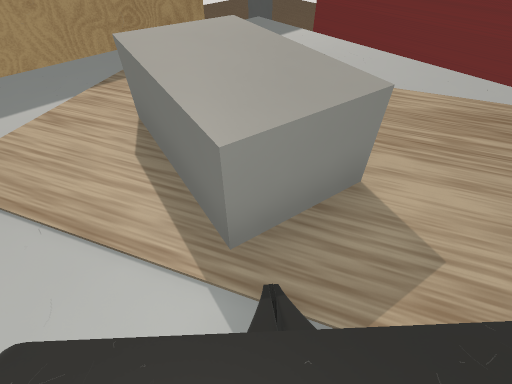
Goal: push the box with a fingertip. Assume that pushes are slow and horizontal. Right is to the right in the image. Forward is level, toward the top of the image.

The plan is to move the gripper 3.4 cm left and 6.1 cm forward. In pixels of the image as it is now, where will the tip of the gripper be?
(213, 206)

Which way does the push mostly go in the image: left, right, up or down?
up

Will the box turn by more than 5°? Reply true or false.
true

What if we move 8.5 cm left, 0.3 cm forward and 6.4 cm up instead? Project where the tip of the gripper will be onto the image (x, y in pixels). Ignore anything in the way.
(18, 202)

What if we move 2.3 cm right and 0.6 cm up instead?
(322, 293)
